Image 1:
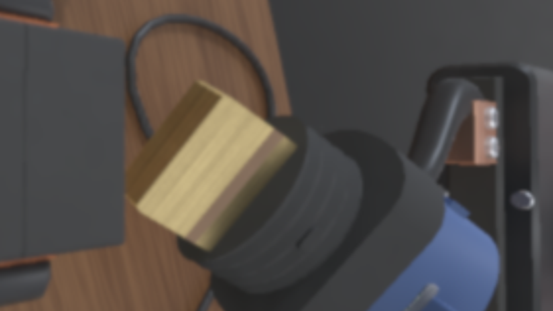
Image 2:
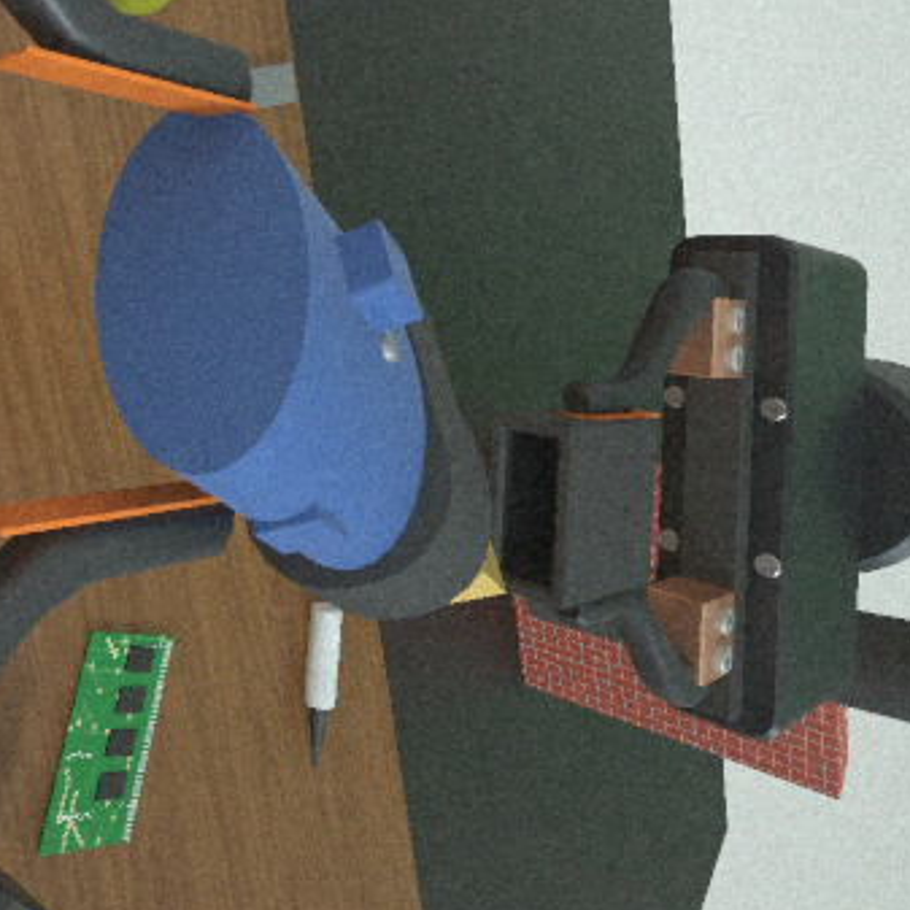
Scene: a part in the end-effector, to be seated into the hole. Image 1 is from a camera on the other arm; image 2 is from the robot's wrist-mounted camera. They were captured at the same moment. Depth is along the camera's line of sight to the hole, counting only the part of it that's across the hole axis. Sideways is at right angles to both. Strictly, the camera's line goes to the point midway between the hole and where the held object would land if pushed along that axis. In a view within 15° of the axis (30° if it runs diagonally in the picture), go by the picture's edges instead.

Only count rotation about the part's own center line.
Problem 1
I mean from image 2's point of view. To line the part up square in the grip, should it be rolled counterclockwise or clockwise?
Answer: clockwise
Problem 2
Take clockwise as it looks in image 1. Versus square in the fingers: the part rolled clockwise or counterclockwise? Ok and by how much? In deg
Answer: 26° clockwise
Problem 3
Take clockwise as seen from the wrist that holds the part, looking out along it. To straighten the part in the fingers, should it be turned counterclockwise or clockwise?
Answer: clockwise
